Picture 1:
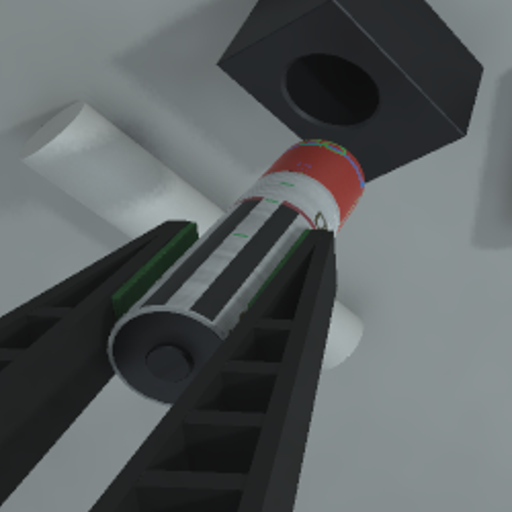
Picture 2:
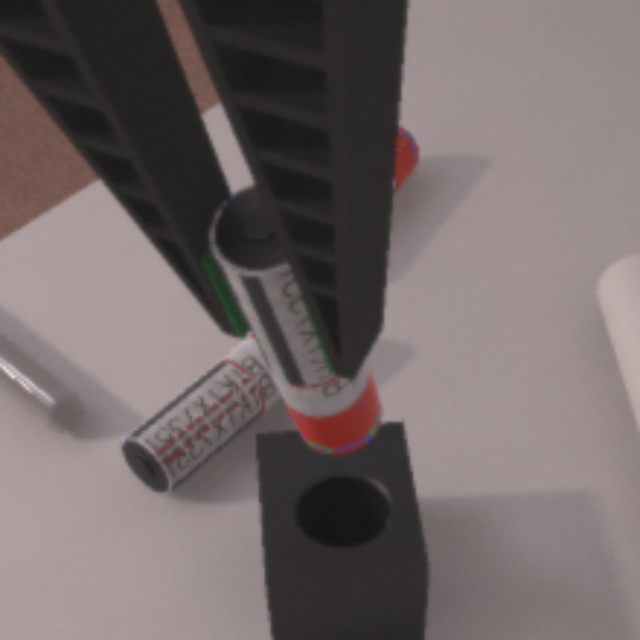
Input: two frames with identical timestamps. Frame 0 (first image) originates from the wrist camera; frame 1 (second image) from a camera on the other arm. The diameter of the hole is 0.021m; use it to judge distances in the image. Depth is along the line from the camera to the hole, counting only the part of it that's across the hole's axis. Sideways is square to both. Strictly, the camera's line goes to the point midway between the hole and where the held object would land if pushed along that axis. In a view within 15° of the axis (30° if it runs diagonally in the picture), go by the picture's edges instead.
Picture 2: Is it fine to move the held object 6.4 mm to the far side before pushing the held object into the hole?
No. That move goes the wrong way. Swing the held object's back end 10° right and 17° to the far side, pivoting on its tip. Shift the held object 6.4 mm to the near side. Then guide it straight in.

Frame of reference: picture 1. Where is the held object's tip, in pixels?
(322, 177)

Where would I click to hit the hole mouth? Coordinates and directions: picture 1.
(331, 93)

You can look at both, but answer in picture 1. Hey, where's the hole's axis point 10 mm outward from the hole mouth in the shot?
(318, 120)

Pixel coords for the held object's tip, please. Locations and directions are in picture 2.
(339, 416)

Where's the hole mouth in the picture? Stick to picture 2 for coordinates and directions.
(343, 508)

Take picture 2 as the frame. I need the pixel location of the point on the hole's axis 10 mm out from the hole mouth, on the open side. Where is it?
(342, 478)

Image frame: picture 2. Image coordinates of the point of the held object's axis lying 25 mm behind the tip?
(315, 355)

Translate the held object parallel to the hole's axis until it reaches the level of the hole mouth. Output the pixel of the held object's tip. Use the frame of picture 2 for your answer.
(341, 487)

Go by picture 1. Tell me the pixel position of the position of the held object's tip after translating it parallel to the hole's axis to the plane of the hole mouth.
(350, 112)
